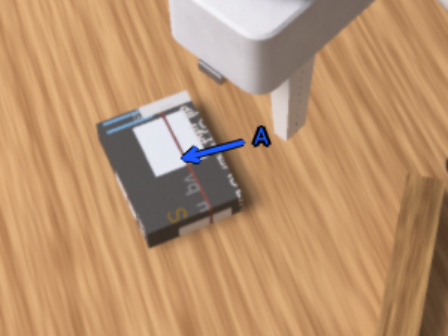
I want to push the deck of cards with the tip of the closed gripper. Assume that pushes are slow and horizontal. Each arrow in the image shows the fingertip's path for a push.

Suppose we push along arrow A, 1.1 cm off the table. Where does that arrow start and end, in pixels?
From (241, 142) to (184, 157)

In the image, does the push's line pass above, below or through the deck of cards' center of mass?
Through it

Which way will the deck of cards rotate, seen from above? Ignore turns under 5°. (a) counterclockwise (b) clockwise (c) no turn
c
